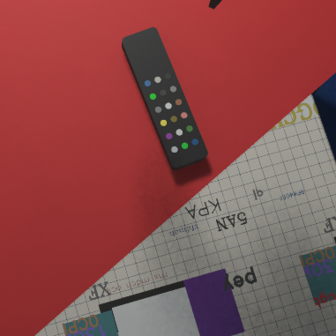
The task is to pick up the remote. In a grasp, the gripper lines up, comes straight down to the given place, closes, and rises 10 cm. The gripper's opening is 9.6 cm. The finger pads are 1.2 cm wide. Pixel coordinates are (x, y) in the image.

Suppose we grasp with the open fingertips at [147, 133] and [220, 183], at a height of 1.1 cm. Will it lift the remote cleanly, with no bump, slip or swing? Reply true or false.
false
